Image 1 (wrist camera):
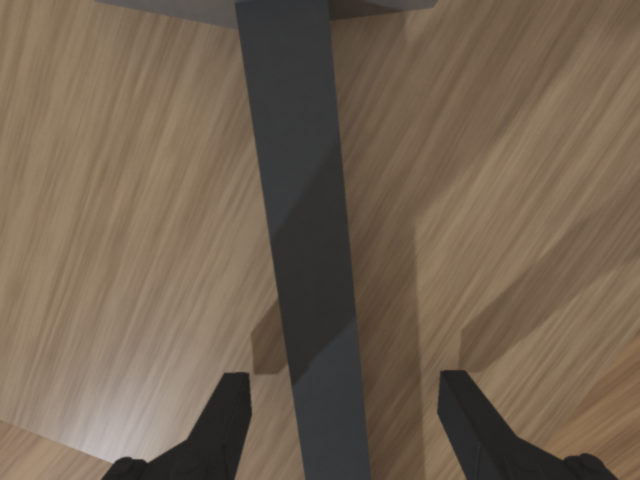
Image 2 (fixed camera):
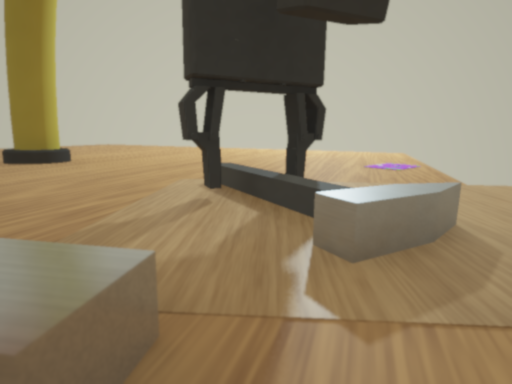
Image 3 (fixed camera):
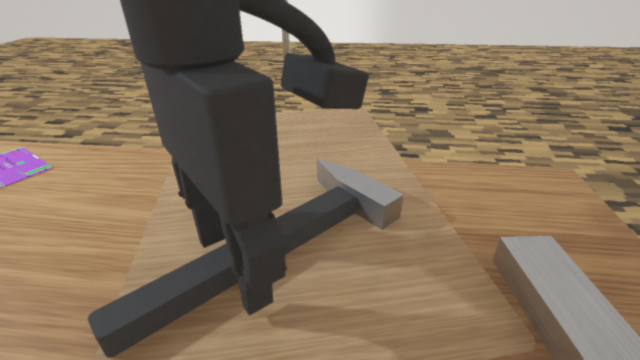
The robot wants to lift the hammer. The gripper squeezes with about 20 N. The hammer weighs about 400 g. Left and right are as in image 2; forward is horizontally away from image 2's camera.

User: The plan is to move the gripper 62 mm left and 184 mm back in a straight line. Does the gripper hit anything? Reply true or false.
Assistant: true
